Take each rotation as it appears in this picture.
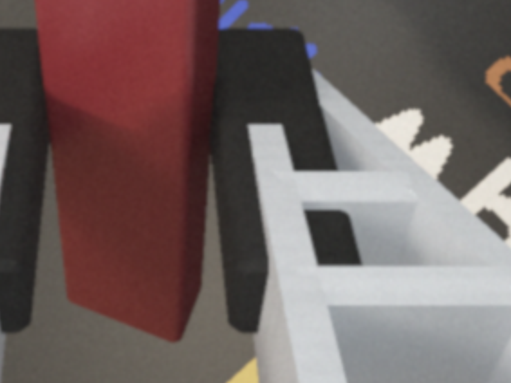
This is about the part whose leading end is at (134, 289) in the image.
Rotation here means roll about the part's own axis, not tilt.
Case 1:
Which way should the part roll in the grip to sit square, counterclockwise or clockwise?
counterclockwise
